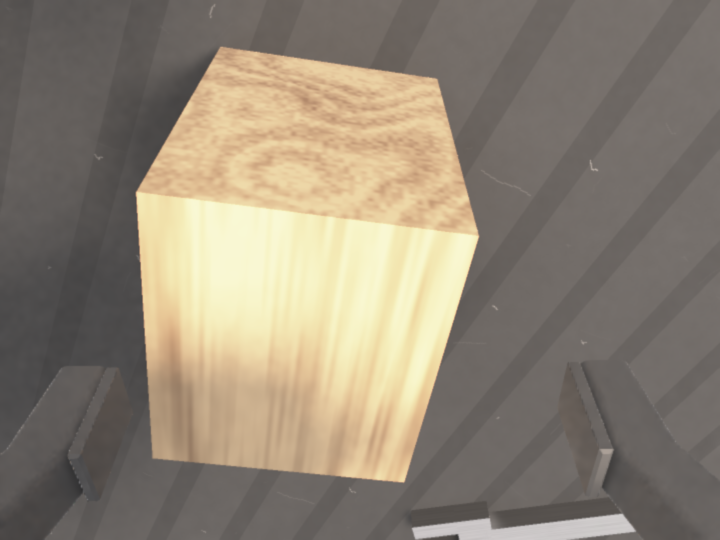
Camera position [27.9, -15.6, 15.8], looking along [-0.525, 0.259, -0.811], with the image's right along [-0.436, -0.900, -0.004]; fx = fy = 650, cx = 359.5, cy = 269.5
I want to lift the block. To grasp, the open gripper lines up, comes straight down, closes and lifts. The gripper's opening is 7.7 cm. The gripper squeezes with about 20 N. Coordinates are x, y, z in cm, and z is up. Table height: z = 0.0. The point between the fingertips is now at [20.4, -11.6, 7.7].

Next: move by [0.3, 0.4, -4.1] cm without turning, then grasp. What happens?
It's held firmly, and lifts cleanly.
